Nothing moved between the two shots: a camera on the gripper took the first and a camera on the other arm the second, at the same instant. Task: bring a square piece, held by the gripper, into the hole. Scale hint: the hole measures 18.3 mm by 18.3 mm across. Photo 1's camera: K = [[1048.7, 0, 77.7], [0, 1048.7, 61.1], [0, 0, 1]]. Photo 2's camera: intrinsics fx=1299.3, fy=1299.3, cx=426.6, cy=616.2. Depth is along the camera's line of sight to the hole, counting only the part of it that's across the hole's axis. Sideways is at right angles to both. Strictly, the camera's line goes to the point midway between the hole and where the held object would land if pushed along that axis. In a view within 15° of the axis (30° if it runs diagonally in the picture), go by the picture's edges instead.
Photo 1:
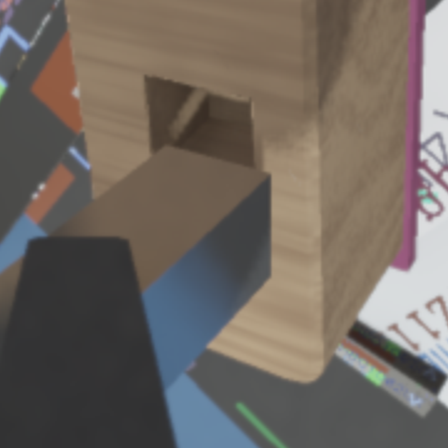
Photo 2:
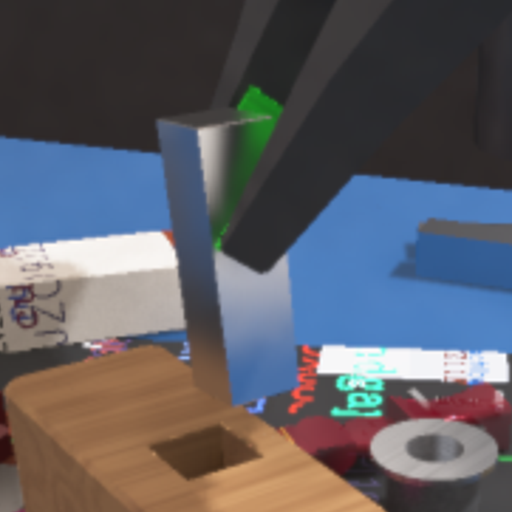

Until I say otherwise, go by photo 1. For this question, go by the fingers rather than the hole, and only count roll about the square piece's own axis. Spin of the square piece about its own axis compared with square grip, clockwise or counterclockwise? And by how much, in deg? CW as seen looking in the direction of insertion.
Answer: 10° counterclockwise
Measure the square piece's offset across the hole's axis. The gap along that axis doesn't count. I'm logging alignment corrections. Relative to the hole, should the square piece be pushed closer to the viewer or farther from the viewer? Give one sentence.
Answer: It should be pushed farther from the viewer.
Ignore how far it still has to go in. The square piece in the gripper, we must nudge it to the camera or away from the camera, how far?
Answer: Away from the camera, 5.1 mm.
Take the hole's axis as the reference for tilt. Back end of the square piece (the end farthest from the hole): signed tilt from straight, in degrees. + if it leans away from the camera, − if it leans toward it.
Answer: -5°
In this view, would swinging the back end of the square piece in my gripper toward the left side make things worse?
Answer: Yes
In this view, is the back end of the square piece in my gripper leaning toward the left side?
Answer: Yes
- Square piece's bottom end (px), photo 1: (218, 209)
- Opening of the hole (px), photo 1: (198, 138)
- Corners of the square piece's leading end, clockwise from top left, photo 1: (167, 144), (272, 172), (271, 276), (170, 242)
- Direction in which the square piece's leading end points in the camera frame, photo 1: [0.59, -0.35, 0.72]
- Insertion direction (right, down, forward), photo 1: [0.58, -0.46, 0.68]
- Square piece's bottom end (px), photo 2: (246, 388)
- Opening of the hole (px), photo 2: (205, 450)
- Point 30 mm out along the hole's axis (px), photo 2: (195, 319)
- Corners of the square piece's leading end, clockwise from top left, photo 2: (194, 388), (259, 369), (299, 388), (233, 408)
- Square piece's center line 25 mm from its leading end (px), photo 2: (232, 272)
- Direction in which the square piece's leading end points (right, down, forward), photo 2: [0.04, 0.86, 0.51]
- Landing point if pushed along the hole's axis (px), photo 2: (249, 440)
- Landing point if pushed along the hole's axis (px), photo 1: (260, 162)
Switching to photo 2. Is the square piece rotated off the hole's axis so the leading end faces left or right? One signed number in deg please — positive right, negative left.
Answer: 4
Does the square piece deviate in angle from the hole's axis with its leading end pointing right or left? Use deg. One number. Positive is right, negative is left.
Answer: 4
